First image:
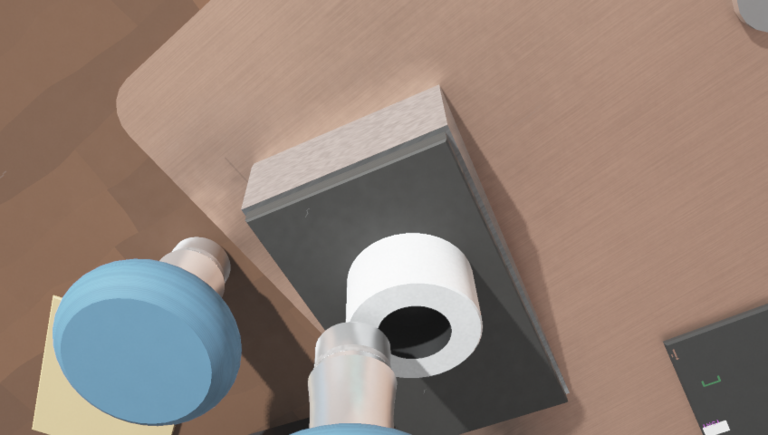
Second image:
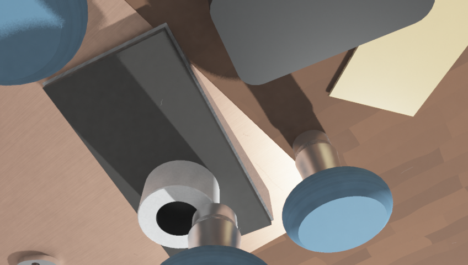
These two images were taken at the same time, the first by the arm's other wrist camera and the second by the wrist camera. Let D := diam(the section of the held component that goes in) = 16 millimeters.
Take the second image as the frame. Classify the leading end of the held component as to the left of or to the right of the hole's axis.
right
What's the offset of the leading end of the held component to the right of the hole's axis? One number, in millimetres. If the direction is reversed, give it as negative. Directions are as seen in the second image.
13.1
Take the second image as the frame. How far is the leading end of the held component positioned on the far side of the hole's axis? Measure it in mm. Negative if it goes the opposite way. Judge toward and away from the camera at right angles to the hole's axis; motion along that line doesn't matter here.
-2.6
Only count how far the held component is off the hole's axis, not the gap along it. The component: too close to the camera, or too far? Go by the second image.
Too close
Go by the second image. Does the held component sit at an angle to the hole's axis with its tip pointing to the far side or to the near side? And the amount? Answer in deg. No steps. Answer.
far side, 2°
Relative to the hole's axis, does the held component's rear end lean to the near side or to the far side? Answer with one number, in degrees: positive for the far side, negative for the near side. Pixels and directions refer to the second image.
-2
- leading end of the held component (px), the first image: (353, 346)
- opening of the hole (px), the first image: (414, 333)
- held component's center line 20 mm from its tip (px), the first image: (351, 425)
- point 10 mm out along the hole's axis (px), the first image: (417, 368)
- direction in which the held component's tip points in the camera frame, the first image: [-0.02, -0.61, 0.79]
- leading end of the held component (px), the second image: (214, 219)
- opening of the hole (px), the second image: (178, 219)
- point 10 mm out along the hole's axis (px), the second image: (175, 238)
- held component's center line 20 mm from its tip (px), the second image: (214, 261)
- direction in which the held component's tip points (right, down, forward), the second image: [-0.03, -0.46, 0.89]
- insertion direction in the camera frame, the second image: [-0.03, -0.49, 0.87]
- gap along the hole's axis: 2.3 mm
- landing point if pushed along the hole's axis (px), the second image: (214, 215)
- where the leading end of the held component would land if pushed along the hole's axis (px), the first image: (353, 338)
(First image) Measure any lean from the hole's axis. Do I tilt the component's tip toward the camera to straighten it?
No.
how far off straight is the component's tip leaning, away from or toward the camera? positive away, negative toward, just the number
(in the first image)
-2°
